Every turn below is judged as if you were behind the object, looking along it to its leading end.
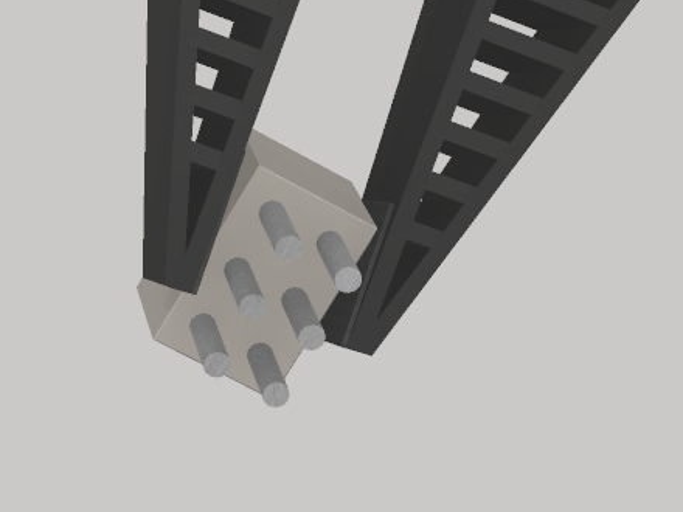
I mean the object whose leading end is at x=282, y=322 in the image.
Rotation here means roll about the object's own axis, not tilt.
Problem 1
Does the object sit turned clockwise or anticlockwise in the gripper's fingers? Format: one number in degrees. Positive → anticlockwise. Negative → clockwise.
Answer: 8
